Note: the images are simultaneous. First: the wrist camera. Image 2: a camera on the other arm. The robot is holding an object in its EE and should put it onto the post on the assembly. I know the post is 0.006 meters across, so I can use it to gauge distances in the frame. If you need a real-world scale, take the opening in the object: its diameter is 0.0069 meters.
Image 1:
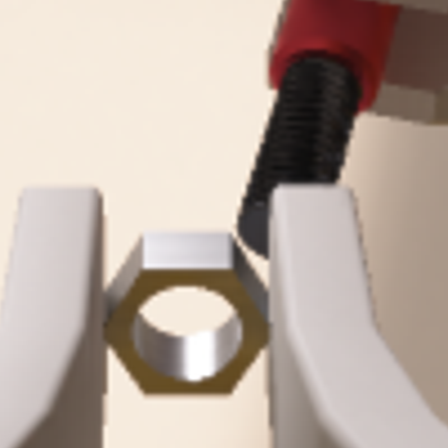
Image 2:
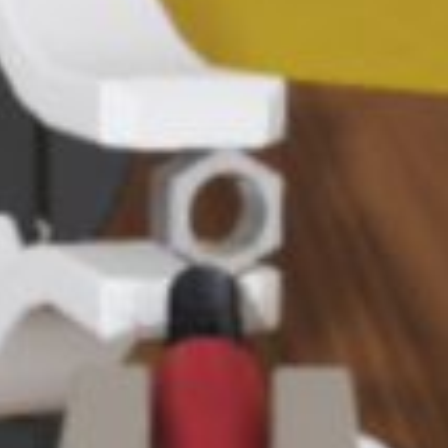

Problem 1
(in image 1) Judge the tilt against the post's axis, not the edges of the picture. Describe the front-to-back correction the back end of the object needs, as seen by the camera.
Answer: Leaning away from the camera

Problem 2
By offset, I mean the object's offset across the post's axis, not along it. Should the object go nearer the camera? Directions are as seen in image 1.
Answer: Yes

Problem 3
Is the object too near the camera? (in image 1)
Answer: No

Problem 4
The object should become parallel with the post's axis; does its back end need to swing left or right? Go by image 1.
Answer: left

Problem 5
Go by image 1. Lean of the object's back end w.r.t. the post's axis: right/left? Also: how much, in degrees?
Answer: right, 10°

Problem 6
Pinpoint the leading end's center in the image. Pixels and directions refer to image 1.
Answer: [187, 291]

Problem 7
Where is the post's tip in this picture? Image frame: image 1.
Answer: [277, 236]

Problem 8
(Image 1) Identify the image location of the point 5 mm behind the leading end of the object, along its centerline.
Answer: [187, 332]

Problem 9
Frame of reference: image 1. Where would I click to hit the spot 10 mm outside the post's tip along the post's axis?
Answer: [243, 353]

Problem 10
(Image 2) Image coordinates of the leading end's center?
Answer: [227, 214]

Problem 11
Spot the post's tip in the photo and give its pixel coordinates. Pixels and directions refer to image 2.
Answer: [202, 295]

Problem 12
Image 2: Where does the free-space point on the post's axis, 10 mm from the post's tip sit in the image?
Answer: [201, 244]

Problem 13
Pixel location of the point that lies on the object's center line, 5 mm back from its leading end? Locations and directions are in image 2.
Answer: [205, 205]

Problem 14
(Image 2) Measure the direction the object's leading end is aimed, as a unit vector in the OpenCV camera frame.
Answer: [0.36, 0.25, -0.90]

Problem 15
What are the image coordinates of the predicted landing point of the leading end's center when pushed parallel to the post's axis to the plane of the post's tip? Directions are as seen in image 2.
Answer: [229, 237]

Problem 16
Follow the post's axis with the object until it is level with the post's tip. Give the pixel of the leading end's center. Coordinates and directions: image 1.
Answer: [203, 240]

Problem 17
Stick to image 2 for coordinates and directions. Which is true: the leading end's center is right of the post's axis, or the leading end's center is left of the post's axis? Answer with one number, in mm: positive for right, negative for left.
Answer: 2.3

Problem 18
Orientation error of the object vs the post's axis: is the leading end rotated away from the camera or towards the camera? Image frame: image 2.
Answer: towards

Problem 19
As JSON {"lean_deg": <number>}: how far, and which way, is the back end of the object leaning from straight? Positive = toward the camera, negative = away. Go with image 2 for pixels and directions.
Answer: {"lean_deg": -13}
